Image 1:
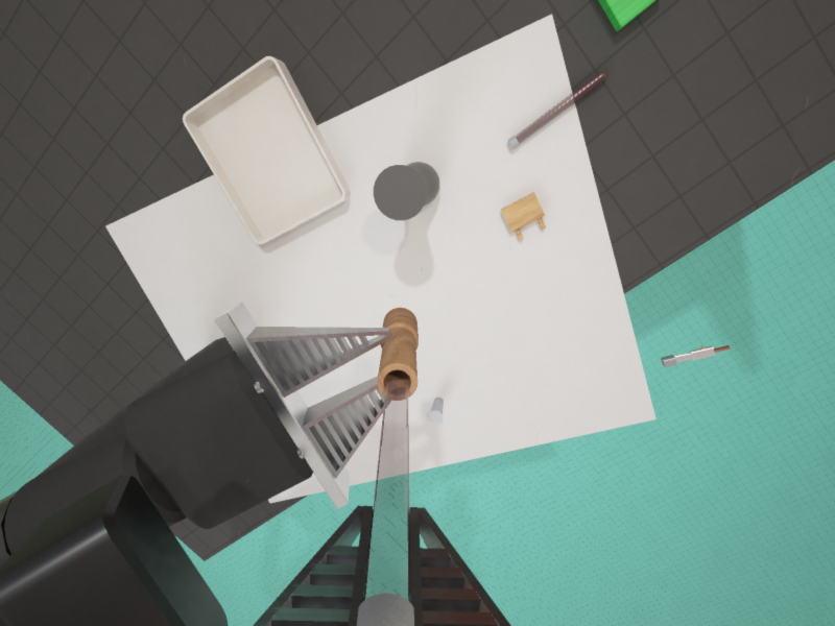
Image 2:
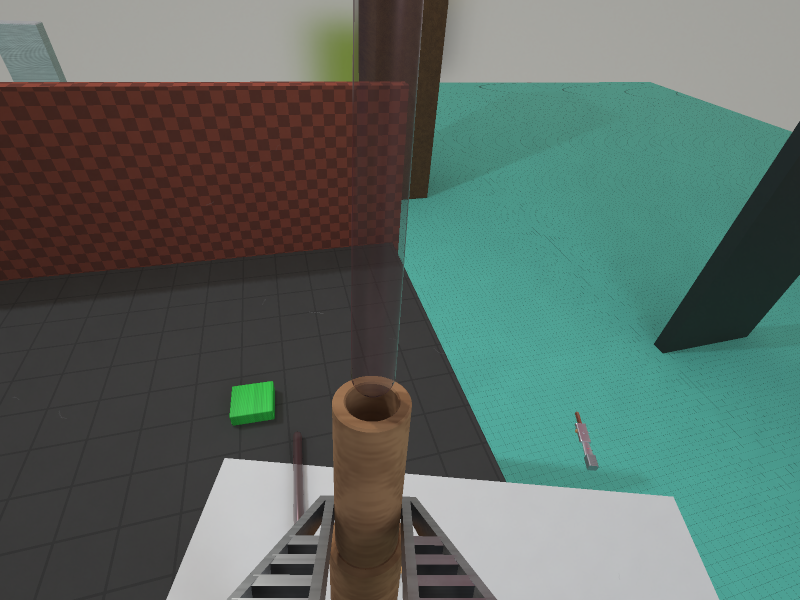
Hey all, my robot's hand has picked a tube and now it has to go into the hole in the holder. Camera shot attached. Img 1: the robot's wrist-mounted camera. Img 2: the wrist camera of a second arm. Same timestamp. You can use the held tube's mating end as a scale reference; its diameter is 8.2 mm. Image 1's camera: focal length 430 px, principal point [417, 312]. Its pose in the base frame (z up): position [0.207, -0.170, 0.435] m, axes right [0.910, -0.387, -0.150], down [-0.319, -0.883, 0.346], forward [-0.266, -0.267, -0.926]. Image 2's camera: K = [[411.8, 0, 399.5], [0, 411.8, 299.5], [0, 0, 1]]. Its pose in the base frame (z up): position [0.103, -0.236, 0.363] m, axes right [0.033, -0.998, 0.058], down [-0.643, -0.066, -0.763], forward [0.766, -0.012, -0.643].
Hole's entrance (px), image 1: [397, 382]
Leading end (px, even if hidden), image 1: [397, 385]
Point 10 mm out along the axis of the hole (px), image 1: [396, 395]
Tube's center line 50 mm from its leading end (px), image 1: [393, 472]
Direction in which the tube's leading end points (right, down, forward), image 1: [-0.02, -0.28, 0.96]
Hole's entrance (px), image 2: [372, 400]
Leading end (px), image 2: [372, 391]
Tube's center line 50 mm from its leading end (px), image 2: [384, 93]
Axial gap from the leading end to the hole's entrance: 0.23 cm
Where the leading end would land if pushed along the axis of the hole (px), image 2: [372, 400]
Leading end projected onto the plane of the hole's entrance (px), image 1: [397, 382]
